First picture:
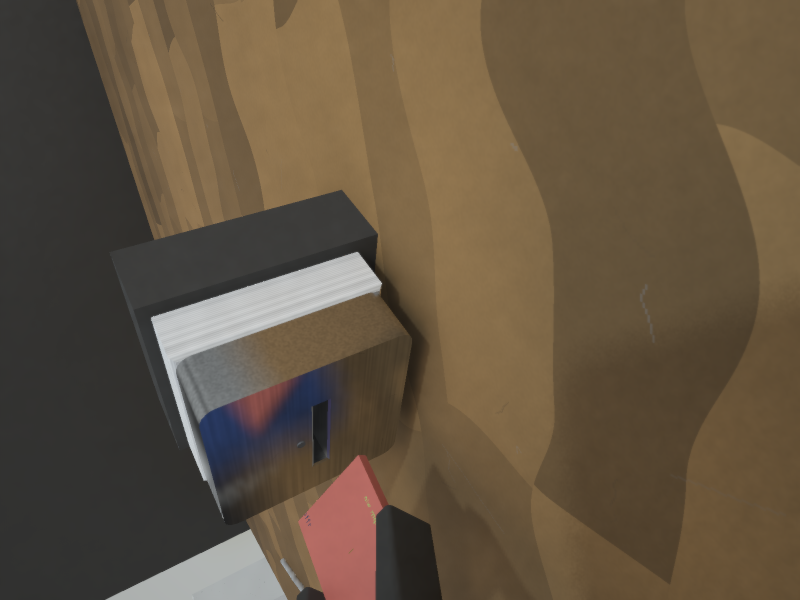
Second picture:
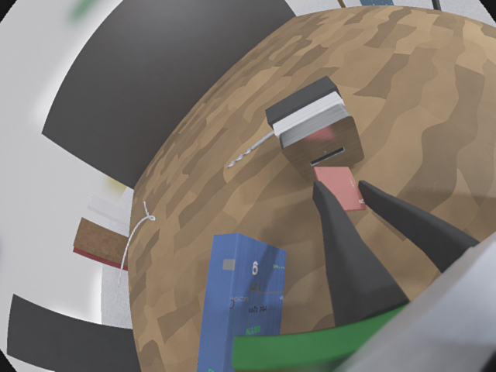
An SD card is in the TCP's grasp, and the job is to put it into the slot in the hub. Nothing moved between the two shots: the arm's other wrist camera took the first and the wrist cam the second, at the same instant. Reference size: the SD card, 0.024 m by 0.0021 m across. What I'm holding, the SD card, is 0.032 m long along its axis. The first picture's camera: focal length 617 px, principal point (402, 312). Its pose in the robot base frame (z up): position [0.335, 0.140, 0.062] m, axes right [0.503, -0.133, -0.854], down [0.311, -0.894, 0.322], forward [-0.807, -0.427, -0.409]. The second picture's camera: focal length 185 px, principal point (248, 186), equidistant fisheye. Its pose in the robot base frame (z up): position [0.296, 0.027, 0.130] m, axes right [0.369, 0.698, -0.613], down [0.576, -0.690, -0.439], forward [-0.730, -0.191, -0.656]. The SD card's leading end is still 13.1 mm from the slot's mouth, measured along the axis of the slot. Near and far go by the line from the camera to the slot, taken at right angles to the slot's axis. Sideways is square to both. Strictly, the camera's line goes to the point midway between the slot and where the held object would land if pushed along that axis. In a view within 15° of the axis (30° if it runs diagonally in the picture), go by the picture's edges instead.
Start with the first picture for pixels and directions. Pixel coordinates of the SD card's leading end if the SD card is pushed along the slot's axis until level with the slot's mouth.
(305, 441)
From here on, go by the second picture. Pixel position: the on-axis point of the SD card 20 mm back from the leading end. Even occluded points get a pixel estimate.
(341, 192)
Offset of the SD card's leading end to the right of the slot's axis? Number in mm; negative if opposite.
-0.1
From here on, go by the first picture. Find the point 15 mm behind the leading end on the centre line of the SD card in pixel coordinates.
(356, 551)
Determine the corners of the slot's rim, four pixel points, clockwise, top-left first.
(313, 407), (328, 400), (327, 459), (314, 465)
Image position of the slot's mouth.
(321, 434)
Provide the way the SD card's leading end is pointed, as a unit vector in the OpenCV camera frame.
[-0.41, -0.68, 0.61]
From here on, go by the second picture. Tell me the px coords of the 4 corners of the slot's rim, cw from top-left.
(310, 162), (343, 147), (344, 150), (311, 165)
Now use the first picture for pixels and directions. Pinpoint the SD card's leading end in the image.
(330, 488)
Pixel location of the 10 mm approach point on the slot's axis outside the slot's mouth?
(340, 469)
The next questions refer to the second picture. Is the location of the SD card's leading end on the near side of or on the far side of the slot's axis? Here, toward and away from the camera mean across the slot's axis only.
Near side
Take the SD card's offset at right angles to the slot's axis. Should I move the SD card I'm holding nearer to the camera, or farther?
I should move it farther.
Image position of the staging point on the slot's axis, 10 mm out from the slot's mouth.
(331, 167)
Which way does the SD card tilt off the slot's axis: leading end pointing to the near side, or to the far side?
Far side
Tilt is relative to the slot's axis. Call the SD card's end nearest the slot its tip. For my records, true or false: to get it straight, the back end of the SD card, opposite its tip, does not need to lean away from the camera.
False
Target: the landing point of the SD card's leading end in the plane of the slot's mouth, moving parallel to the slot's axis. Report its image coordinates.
(325, 153)
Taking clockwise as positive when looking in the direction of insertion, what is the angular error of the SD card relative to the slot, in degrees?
35°
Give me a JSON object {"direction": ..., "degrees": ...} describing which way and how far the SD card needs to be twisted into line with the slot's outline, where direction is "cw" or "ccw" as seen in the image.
{"direction": "ccw", "degrees": 35}
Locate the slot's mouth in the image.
(327, 156)
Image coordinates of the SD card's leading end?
(331, 168)
